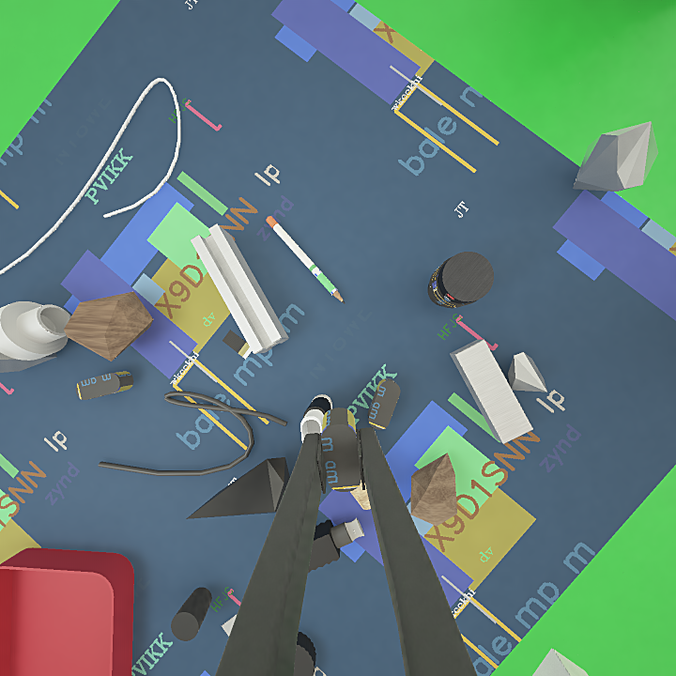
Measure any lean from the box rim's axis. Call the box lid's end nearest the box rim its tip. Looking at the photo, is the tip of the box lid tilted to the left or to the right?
To the left.

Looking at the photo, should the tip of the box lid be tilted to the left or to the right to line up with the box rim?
To the right.

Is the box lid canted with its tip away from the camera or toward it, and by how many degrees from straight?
Tip toward the camera, 16°

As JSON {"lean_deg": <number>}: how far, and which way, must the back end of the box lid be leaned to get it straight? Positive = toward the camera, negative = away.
{"lean_deg": 16}

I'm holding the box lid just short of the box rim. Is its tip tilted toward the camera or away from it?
Toward the camera.

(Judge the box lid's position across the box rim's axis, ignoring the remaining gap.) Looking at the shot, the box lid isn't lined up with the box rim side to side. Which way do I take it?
Left

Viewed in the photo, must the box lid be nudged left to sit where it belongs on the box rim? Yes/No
Yes

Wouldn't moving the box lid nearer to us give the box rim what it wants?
No

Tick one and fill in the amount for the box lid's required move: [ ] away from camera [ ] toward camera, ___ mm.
Away from camera, 20 mm
